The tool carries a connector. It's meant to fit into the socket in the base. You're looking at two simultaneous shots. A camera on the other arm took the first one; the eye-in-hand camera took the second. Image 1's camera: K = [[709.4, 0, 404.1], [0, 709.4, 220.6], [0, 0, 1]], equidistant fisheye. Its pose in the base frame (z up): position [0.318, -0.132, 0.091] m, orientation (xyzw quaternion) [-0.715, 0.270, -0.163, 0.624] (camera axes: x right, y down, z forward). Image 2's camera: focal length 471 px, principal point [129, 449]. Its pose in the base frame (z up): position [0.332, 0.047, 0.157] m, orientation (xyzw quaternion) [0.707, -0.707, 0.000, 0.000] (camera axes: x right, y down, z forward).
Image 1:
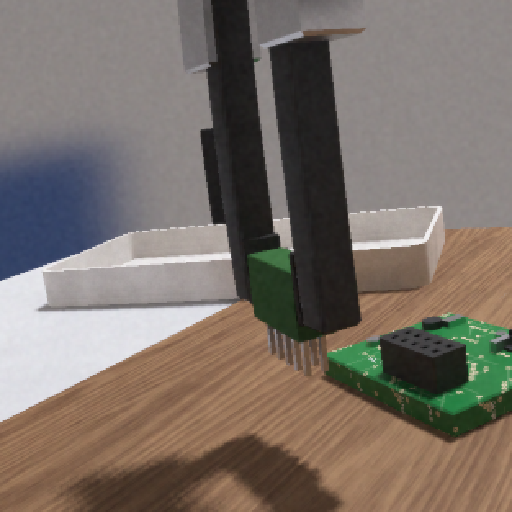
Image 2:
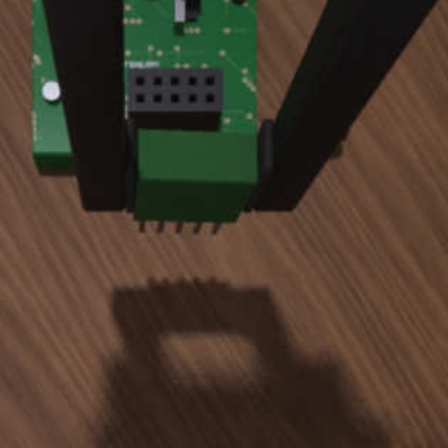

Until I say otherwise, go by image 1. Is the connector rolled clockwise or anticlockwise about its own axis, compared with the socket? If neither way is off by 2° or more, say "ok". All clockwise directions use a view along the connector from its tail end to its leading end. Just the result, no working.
ok
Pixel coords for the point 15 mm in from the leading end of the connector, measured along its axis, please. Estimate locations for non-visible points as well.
[292, 309]
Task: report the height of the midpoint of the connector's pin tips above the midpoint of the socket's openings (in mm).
5.9 mm
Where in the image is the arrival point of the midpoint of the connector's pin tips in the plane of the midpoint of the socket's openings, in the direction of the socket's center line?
[301, 381]
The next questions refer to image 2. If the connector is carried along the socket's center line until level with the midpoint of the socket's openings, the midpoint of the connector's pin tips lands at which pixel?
[175, 231]
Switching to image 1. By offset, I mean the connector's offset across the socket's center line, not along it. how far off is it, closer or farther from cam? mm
closer, 21.1 mm
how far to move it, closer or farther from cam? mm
farther, 21.1 mm
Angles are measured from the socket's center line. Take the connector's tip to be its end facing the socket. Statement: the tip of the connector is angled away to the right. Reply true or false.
false
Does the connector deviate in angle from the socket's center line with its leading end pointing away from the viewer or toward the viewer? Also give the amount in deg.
Away, 2°
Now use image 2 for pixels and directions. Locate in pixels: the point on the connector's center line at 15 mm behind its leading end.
[187, 191]
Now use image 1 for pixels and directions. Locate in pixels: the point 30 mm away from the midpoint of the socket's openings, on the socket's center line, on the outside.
[410, 244]
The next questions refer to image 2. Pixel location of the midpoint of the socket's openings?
[175, 89]
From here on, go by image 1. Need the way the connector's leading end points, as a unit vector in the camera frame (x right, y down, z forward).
[0.06, 0.98, 0.20]
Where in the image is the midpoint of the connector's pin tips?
[298, 361]
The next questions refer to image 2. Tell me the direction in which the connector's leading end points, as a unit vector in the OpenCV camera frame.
[-0.05, 0.02, 1.00]
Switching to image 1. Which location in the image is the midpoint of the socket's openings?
[420, 340]
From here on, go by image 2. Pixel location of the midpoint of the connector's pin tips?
[177, 221]
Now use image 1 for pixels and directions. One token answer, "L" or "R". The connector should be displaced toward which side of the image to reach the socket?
R
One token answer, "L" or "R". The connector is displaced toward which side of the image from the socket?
L
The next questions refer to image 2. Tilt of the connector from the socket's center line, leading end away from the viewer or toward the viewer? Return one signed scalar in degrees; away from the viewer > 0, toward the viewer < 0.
-1
